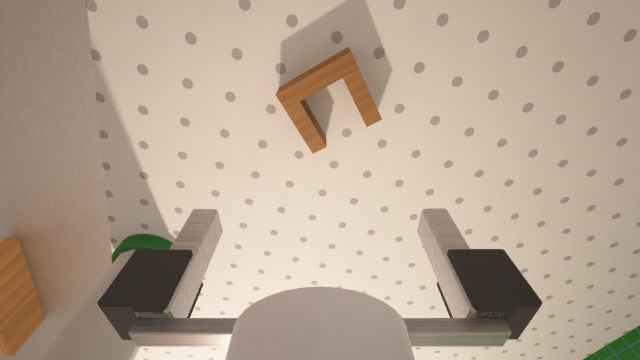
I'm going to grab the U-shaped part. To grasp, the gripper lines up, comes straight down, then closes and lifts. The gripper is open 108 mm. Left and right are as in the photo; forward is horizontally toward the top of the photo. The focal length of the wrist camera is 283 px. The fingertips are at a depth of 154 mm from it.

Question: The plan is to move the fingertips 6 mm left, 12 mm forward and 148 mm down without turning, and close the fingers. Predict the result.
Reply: A finger hits the U-shaped part on the way in.

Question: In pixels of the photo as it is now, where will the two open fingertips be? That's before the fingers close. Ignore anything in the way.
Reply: [257, 109] and [370, 109]

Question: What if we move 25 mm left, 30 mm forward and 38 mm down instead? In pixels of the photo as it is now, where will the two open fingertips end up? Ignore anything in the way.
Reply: [189, 140] and [368, 140]

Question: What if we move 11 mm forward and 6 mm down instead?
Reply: [220, 197] and [419, 197]
